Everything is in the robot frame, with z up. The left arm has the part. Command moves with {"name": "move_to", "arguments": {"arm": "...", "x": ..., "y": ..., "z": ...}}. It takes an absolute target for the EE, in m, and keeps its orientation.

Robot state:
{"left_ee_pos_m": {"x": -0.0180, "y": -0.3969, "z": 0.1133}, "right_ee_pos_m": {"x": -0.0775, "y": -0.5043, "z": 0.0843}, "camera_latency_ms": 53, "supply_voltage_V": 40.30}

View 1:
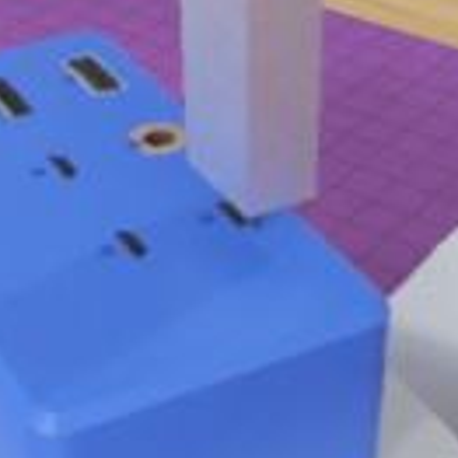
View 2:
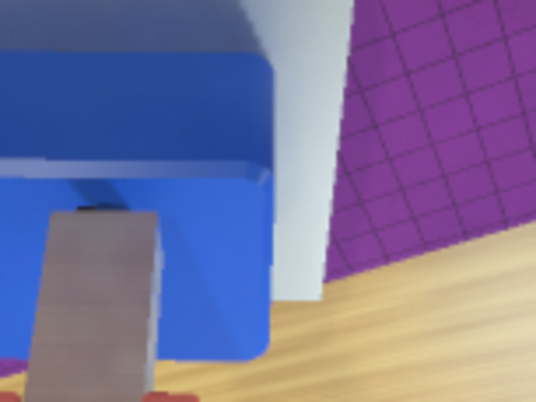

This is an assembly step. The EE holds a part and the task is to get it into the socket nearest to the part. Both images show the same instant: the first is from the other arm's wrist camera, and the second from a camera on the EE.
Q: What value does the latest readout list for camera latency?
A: 53 ms
